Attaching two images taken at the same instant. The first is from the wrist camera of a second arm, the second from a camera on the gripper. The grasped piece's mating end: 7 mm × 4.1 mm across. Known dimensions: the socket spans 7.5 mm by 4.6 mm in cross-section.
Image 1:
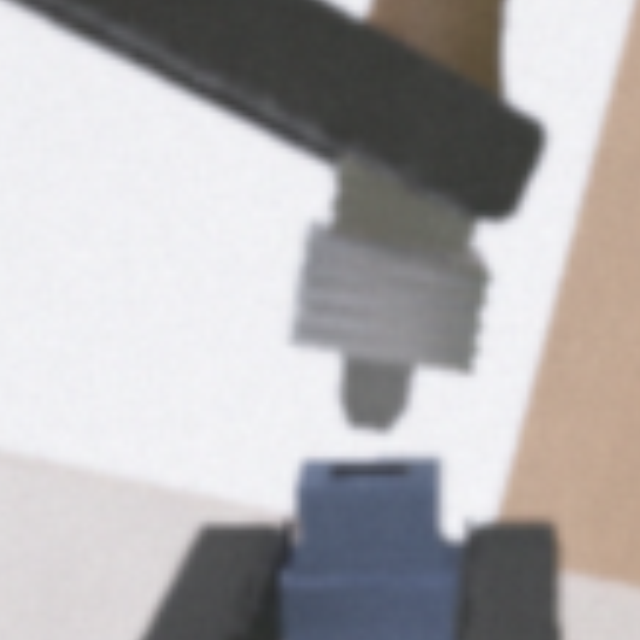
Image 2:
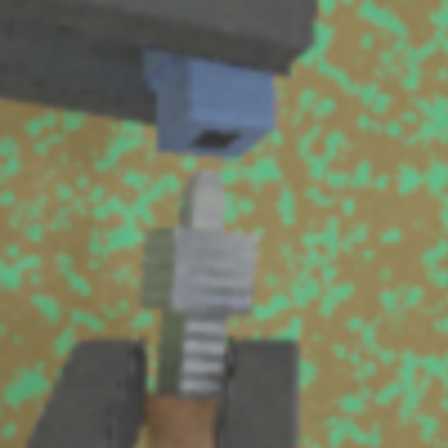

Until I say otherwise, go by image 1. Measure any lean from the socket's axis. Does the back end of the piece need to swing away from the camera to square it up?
Yes
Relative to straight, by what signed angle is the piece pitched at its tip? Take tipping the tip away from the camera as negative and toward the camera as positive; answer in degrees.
-2.4°
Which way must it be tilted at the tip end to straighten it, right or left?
right
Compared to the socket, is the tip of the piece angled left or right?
Left.
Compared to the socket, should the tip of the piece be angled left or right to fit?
Right.
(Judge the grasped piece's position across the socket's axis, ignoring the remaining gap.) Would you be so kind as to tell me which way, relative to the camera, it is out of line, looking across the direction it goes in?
Toward the camera
